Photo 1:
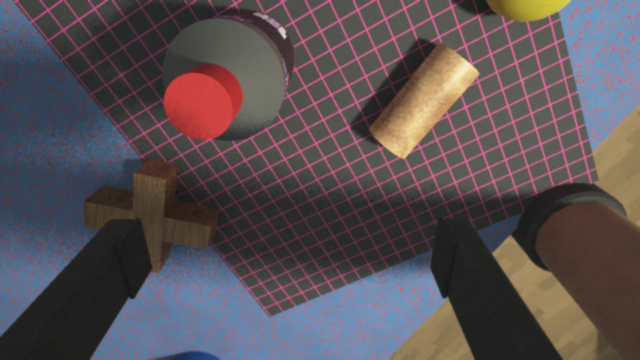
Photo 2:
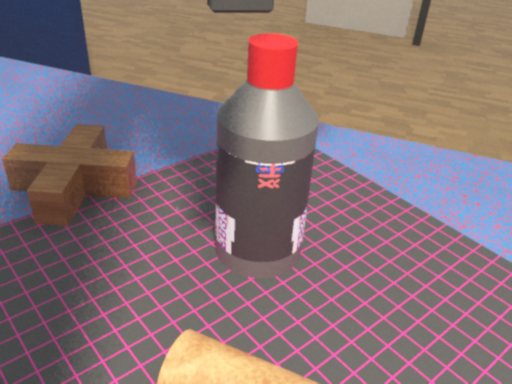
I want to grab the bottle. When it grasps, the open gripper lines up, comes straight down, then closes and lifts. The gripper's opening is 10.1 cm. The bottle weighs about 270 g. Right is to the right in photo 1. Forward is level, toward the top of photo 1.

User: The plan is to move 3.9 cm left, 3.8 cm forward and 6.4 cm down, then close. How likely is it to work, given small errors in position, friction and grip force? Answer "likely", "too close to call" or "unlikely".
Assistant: likely
